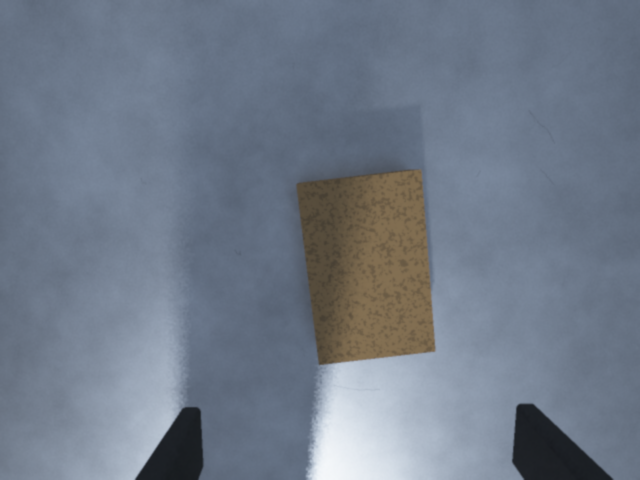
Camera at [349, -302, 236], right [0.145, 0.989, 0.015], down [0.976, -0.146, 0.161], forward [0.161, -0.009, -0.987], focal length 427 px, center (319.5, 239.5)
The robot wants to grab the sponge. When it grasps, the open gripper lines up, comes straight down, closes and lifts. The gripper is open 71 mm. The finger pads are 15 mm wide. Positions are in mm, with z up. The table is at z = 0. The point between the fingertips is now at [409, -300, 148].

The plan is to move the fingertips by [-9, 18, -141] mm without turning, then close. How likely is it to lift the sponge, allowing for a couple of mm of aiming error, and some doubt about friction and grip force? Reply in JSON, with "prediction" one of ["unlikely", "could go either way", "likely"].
{"prediction": "likely"}
